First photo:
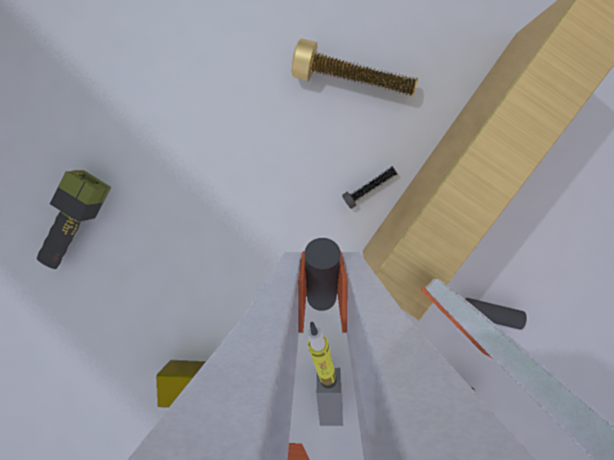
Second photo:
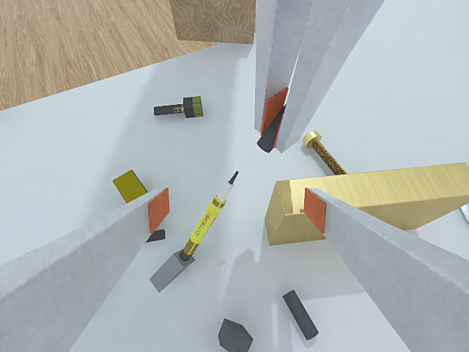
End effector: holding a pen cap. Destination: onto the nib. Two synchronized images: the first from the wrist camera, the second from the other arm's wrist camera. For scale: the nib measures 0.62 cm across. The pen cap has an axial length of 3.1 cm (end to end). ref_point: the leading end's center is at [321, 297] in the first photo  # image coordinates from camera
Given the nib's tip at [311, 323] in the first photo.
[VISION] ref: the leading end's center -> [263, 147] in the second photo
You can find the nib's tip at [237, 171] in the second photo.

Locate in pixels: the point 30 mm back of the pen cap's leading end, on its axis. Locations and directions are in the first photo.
[322, 254]
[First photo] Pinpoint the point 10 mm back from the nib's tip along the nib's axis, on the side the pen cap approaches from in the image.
[309, 314]
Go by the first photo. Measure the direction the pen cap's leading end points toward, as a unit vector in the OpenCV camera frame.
[0.00, 0.54, 0.84]
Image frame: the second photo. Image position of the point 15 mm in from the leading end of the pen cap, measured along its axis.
[278, 128]
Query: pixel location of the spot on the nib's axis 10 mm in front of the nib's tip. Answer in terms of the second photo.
[245, 159]
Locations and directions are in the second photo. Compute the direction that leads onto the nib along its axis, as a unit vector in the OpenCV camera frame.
[-0.48, 0.77, 0.41]
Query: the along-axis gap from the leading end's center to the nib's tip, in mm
24.0 mm
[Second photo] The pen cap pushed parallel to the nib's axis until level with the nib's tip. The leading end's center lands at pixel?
[244, 177]
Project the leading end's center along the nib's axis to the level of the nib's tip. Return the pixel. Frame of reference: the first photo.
[326, 322]
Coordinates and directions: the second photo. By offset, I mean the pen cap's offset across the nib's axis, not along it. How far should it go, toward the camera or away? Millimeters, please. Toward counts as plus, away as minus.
-1.8 mm
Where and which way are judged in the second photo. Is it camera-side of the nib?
Yes.
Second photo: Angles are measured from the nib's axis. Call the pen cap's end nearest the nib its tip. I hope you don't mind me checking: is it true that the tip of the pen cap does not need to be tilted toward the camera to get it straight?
No
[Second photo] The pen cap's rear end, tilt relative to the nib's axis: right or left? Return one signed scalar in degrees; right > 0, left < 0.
+5
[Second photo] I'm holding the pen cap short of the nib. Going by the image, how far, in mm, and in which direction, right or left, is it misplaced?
5.7 mm, right
